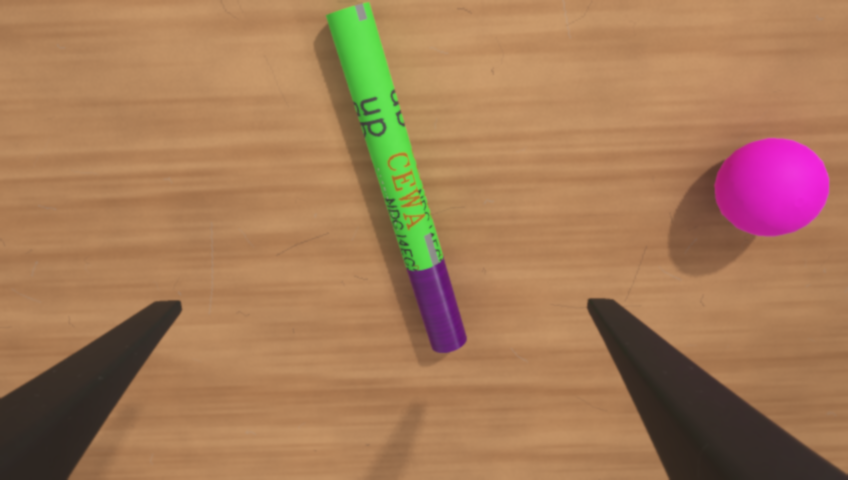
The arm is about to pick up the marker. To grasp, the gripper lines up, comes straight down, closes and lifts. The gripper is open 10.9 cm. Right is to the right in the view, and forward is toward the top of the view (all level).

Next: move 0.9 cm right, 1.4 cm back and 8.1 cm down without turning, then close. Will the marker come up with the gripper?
Yes.

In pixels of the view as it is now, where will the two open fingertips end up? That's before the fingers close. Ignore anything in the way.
(285, 242) and (551, 241)
